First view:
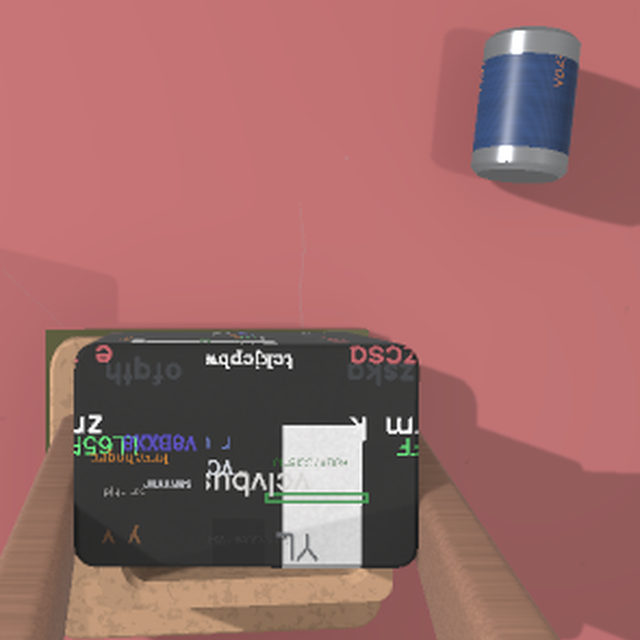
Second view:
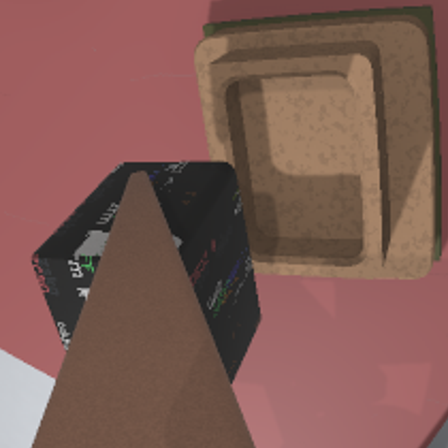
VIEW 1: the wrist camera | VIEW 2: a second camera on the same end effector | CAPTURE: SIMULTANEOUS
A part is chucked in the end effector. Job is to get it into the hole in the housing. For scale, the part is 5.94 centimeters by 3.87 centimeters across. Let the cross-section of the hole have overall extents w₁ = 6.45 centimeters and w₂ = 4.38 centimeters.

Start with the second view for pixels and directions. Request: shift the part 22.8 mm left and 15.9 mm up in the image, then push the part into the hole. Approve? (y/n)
No. That move goes the wrong way. Swing the part's tail end 6.6° up in the image, pivoting on its leading end. Move the part 22.8 mm right and 15.9 mm up in the image. Then slide it straight in.
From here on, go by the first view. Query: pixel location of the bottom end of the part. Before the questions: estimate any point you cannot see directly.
(231, 417)
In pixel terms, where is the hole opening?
(250, 497)
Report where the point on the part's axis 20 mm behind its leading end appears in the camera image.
(236, 430)
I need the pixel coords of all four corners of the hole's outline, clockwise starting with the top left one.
(128, 416), (369, 413), (368, 576), (127, 585)
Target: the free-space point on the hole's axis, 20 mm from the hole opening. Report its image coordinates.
(266, 515)
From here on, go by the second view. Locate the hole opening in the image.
(294, 173)
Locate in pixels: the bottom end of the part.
(191, 245)
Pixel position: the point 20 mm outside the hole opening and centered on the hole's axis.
(279, 197)
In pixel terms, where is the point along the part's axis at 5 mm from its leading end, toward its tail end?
(186, 254)
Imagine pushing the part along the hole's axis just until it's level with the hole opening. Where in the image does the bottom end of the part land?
(227, 202)
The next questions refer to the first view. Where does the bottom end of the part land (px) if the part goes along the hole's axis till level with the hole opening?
(210, 400)
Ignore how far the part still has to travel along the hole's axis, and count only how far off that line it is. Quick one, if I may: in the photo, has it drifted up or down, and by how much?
Up, 25.7 mm
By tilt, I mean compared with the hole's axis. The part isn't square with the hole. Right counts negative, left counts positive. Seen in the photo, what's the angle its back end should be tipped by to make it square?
-6.8°
